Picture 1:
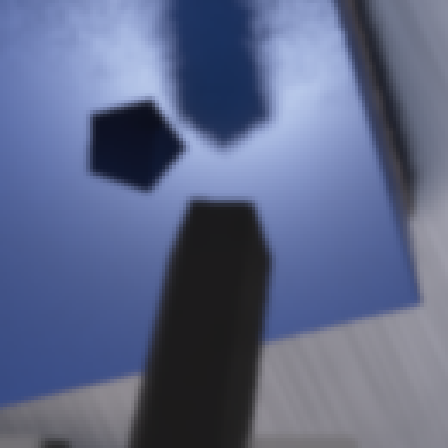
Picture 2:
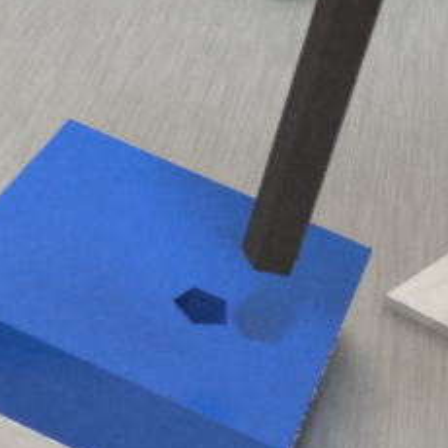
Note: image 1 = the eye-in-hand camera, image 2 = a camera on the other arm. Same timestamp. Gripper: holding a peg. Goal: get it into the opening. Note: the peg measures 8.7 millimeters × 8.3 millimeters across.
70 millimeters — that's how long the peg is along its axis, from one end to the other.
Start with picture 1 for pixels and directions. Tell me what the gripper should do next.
Swing the peg's tail end 3° right, pivoting on its tip. Turn it 17° counterclockwise, as seen from its tail end. Move the peg 8.2 mm left and 1.1 mm to the near side. Then slide it straight in.
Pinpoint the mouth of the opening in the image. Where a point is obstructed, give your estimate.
(133, 145)
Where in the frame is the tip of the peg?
(221, 239)
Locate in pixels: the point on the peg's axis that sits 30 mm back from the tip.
(191, 412)
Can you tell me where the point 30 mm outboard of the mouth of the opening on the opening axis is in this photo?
(115, 295)
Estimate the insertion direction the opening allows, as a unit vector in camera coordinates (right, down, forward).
[0.04, -0.35, 0.94]
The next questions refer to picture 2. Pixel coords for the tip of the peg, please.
(269, 259)
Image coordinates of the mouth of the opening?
(202, 307)
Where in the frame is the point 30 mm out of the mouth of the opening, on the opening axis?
(258, 153)
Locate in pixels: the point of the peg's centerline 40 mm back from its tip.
(346, 19)
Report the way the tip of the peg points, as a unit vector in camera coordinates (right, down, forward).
[-0.21, 0.83, 0.51]
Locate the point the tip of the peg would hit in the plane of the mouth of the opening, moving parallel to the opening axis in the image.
(238, 339)
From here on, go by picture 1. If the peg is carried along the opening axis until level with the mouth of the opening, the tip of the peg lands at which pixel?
(223, 162)
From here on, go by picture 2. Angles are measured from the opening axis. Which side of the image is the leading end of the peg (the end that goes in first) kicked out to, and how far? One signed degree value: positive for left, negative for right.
-3°
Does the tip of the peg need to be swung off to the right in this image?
No.
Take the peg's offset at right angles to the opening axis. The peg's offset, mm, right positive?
6.9 mm
